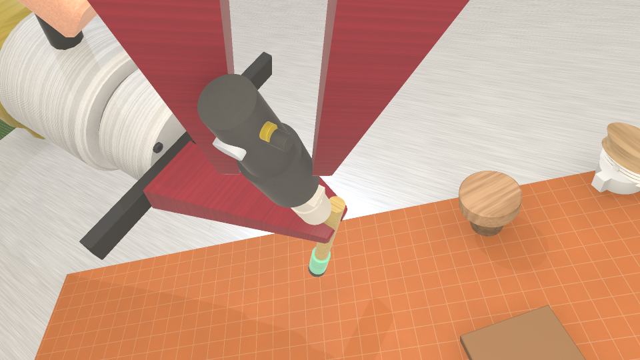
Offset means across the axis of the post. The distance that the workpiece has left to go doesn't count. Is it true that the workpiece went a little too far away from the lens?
No
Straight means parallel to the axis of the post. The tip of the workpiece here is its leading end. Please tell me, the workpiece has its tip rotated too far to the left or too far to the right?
Too far to the right.
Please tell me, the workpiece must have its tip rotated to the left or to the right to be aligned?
To the left.
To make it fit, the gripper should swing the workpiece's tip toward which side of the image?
Left
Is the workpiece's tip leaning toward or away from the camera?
It's leaning away from the camera.
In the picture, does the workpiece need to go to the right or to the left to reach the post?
It needs to go to the right.
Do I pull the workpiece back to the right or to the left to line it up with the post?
right
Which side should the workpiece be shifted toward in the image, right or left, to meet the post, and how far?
Right, 8 mm
